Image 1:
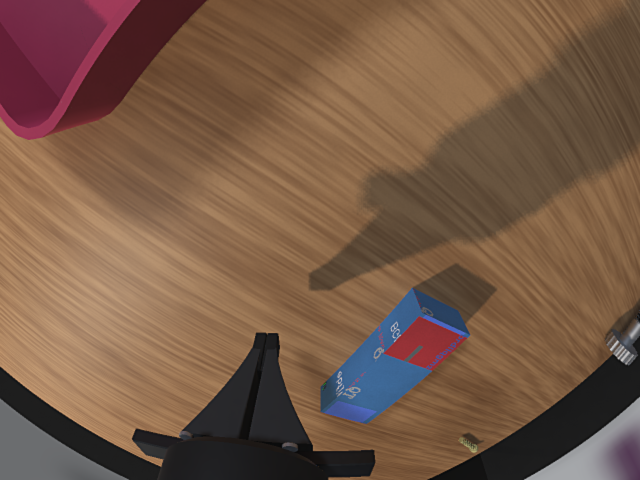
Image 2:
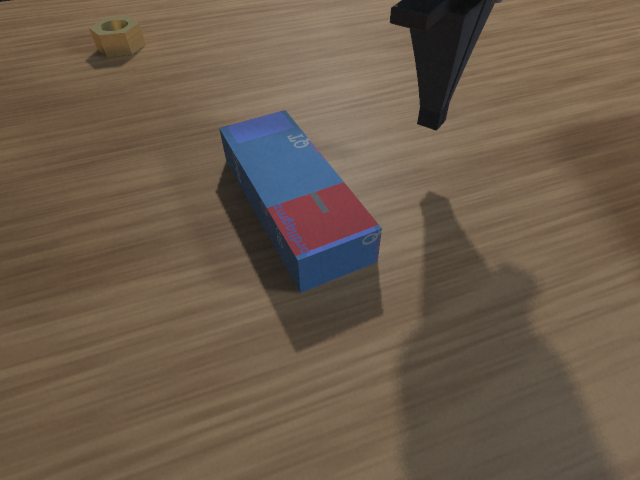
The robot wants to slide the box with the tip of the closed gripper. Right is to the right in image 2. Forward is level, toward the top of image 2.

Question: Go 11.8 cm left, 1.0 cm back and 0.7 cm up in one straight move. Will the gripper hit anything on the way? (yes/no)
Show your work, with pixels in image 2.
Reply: Path of the gripper's tip: (431, 122) to (195, 125)
Height above the table: 2.6 cm to 3.2 cm
Nothing is in the way.
Answer: no
